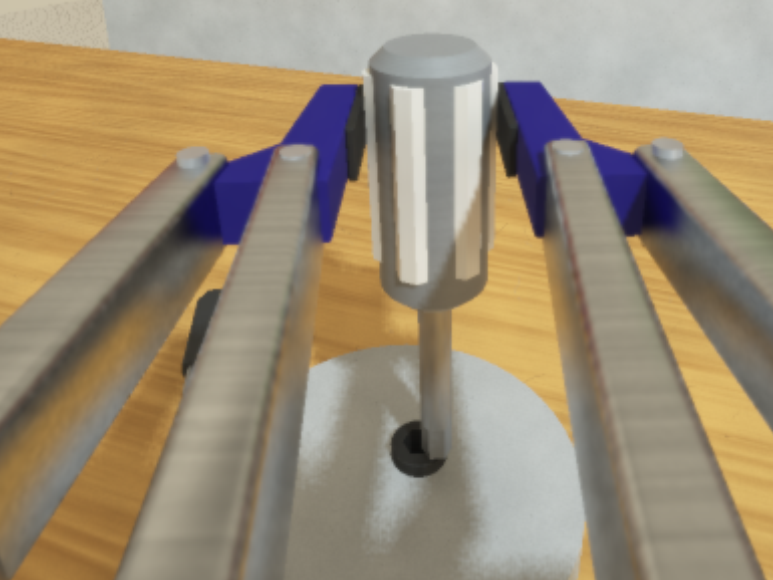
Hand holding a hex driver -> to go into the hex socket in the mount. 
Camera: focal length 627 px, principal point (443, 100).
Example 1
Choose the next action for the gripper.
Move the hex driver 4.6 mm left and 3.8 mm away from the camera. Then push it straight in.
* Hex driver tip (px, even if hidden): (436, 448)
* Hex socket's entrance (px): (419, 441)
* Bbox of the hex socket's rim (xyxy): [403, 429, 434, 453]
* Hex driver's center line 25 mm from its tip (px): (435, 371)
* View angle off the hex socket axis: 43°
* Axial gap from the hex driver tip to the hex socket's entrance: 1.7 mm
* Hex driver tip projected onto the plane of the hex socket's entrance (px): (436, 453)
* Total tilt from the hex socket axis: 2°
